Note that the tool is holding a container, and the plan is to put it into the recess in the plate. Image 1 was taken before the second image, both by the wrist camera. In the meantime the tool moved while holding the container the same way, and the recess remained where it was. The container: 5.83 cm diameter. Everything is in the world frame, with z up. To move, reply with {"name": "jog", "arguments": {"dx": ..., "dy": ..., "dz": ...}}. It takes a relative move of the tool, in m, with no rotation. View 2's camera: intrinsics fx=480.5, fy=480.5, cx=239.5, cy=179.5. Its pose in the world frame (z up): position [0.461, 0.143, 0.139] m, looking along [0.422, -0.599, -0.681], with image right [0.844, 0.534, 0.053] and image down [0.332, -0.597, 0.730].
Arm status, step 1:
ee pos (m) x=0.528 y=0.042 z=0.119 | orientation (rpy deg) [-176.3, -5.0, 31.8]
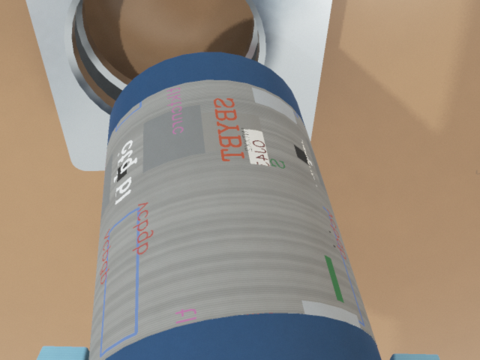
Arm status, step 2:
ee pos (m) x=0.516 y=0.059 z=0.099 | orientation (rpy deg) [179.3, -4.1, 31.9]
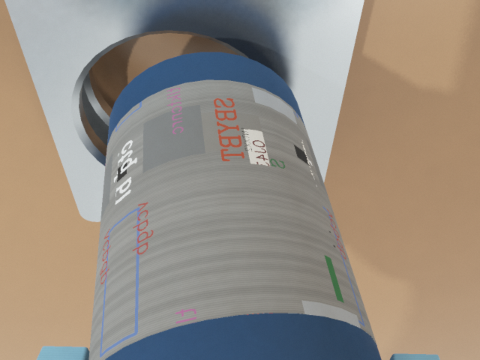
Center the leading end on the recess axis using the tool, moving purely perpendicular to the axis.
{"name": "jog", "arguments": {"dx": -0.006, "dy": -0.010, "dz": 0.000}}
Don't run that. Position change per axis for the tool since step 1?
x=-0.012 y=0.017 z=-0.020
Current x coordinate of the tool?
0.516
